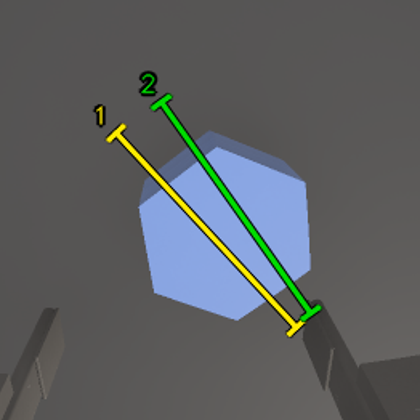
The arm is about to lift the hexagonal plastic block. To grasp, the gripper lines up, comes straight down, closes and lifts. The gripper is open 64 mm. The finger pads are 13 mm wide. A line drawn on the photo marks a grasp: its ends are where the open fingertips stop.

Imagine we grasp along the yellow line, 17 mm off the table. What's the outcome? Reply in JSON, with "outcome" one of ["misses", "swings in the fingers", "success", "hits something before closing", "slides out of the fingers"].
{"outcome": "success"}
